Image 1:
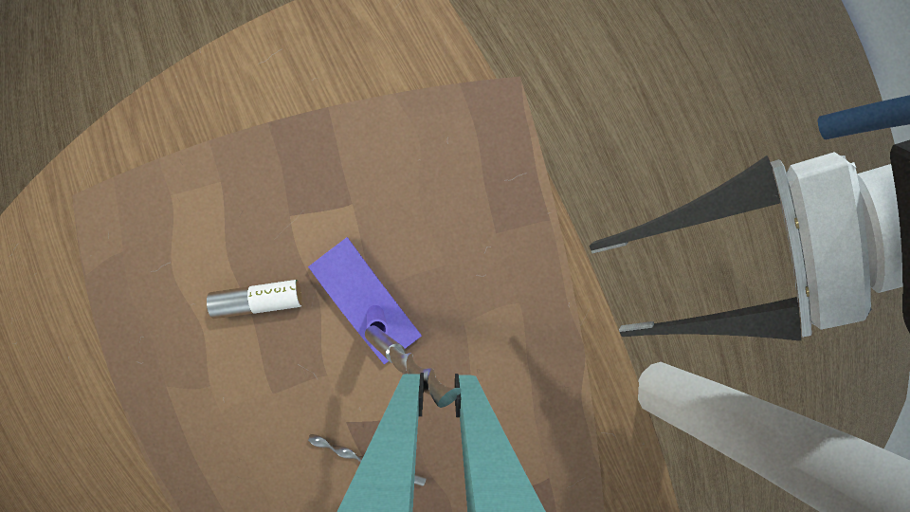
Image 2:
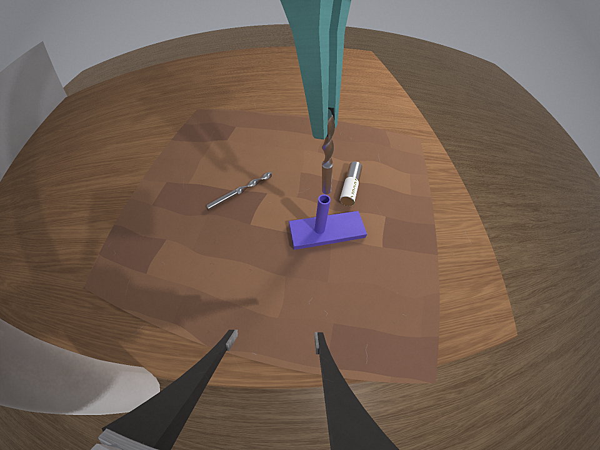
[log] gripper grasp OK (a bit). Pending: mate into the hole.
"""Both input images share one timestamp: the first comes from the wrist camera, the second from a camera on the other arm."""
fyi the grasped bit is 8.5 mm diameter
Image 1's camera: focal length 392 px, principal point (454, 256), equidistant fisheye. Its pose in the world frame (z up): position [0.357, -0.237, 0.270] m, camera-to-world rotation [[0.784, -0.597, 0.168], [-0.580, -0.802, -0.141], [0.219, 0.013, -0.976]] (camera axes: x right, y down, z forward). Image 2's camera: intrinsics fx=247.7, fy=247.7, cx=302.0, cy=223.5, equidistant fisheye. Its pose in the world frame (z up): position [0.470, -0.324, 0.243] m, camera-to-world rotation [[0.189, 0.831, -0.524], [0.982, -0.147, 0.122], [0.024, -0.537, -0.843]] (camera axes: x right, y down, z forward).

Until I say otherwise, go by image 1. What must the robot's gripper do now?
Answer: Tilt the bit's rear end 12° to the left, pivoting on its leading end. Shift the bit 2.8 mm to the right. Then push it straight in.
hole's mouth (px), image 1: (377, 329)
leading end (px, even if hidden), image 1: (372, 333)
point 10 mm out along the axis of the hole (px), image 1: (377, 333)
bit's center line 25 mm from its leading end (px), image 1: (385, 344)
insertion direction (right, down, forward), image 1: [-0.22, -0.01, 0.98]
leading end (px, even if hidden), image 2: (326, 190)
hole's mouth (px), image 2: (324, 199)
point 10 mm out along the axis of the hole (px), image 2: (325, 192)
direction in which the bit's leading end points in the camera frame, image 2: [0.07, 0.36, 0.93]
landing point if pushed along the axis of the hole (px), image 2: (325, 197)
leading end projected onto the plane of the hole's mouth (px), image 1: (372, 329)

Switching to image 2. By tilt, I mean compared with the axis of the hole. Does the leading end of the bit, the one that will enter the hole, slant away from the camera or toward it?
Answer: away
